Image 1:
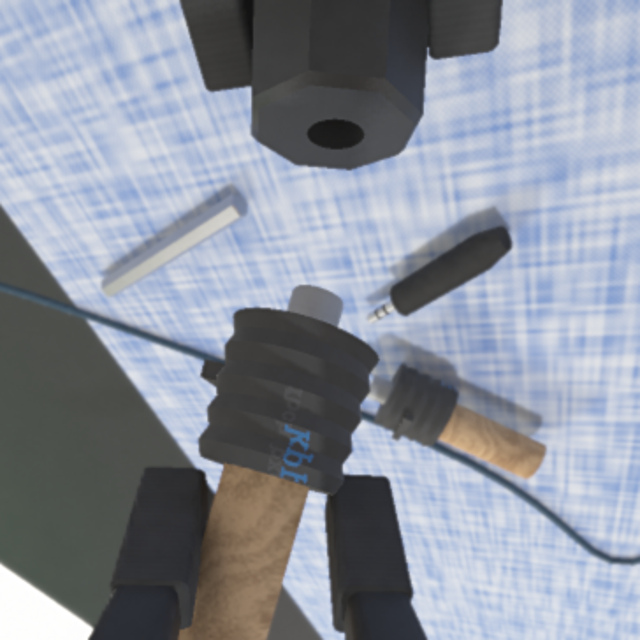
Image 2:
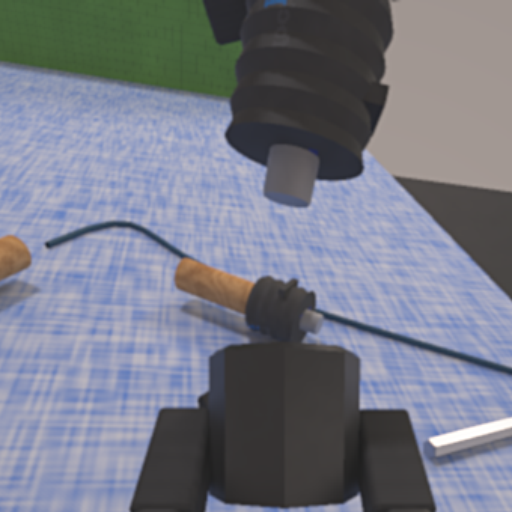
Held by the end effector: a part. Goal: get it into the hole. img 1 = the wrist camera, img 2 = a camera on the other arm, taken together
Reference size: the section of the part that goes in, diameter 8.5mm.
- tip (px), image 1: (318, 296)
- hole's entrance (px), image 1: (335, 134)
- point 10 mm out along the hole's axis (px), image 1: (332, 202)
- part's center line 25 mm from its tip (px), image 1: (274, 449)
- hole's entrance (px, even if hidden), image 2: (283, 352)
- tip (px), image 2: (286, 200)
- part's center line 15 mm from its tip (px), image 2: (304, 103)
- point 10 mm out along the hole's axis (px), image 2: (283, 296)
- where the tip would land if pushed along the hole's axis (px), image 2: (285, 349)
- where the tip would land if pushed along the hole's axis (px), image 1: (326, 121)
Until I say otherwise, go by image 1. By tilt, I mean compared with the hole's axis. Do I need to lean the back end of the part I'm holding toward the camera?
No.
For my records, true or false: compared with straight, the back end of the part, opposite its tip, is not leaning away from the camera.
True
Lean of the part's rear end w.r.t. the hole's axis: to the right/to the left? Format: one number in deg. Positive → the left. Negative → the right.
13.6
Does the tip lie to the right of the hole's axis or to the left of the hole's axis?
left
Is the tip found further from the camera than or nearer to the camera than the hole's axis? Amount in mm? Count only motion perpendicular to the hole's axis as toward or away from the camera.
3.7 mm nearer
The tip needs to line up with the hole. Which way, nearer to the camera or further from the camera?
further
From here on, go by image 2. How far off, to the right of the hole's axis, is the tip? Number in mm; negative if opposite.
0.5
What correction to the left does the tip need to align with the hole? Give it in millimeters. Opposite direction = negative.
0.5
